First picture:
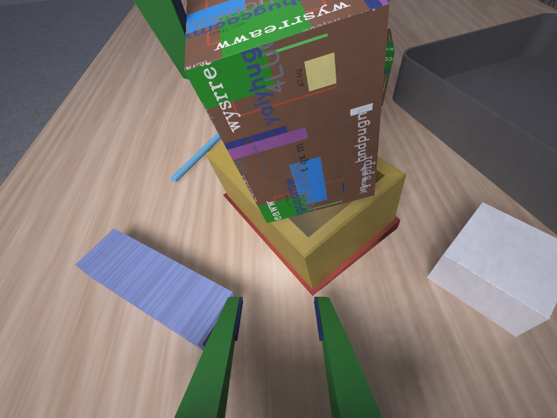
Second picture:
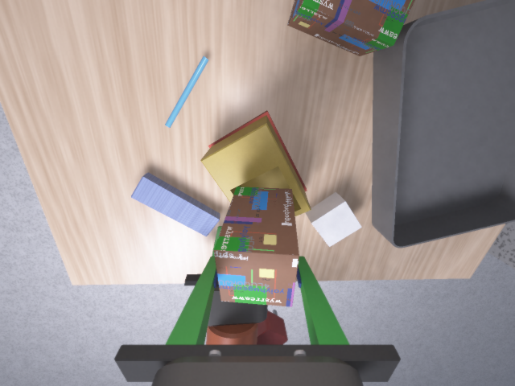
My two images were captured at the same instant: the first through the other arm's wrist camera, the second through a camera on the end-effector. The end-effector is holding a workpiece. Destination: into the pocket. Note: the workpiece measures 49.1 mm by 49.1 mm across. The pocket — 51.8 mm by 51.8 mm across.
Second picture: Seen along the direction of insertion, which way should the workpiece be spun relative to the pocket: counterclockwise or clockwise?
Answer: It should be spun counterclockwise.
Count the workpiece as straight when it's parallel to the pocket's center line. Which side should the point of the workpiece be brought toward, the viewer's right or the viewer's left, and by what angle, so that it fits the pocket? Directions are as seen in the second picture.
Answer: The viewer's left, 3°
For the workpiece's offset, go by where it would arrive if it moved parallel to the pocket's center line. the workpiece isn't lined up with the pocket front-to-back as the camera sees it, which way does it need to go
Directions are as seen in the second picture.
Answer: forward, toward the camera
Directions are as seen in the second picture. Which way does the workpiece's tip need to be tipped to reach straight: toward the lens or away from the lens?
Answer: Away from the lens, by 2°.
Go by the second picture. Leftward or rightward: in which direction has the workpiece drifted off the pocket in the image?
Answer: Leftward
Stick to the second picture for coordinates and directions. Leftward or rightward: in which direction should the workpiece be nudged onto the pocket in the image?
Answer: Rightward
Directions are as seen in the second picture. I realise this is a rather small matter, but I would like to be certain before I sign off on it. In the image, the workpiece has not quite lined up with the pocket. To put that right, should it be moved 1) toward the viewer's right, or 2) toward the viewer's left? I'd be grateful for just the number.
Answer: 1
